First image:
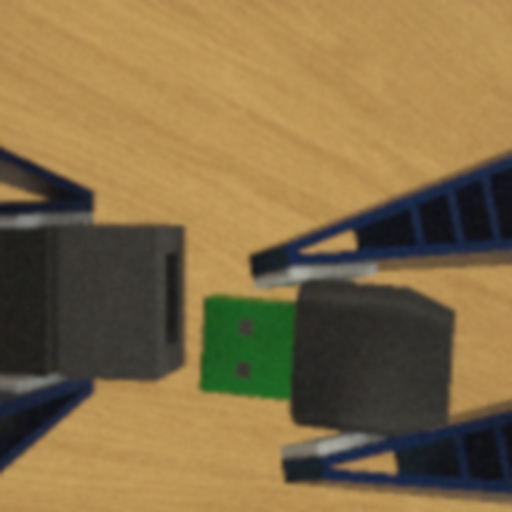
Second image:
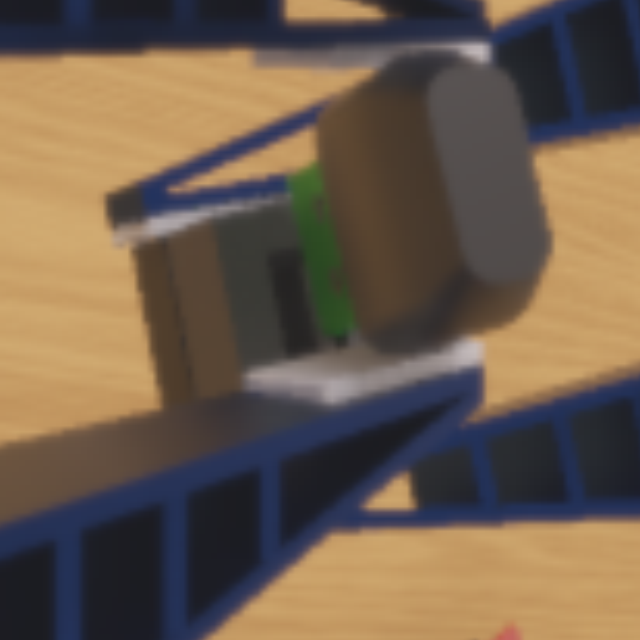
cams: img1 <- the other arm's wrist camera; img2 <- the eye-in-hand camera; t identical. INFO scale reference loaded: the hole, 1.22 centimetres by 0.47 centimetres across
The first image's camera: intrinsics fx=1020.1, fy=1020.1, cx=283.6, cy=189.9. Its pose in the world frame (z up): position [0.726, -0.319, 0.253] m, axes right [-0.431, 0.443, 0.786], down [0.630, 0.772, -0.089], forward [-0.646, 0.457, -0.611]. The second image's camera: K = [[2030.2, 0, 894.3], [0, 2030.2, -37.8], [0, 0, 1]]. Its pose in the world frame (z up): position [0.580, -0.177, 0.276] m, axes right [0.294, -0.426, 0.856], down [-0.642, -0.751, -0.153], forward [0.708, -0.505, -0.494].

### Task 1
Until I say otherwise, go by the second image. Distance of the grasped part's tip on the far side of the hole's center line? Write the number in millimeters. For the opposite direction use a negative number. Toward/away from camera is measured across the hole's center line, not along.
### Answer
1.1

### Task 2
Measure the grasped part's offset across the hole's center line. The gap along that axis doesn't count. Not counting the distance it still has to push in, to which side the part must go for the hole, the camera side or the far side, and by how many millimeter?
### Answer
To the camera side, 1.1 mm.

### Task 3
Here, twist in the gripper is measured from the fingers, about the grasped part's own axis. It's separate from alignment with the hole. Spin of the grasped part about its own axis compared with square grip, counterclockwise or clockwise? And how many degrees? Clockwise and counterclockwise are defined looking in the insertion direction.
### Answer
9° counterclockwise

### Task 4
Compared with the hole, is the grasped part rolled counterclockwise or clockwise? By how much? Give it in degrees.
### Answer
1° counterclockwise

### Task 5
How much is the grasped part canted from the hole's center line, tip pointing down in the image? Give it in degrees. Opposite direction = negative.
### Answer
3
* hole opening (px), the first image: x=171, y=299
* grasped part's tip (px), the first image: x=205, y=341
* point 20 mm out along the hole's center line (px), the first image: x=324, y=304
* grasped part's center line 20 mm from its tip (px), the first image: x=362, y=357
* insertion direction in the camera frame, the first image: [-0.98, 0.00, 0.22]
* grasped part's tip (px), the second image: x=333, y=250
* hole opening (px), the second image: x=313, y=326
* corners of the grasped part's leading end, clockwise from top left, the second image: x=284, y=176, x=344, y=164, x=381, y=323, x=322, y=338
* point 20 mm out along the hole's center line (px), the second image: x=407, y=307
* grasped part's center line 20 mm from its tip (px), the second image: x=428, y=202
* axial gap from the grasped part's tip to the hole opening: 4.9 mm
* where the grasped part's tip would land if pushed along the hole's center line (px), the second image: x=312, y=256
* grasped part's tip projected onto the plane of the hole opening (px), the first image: x=168, y=340
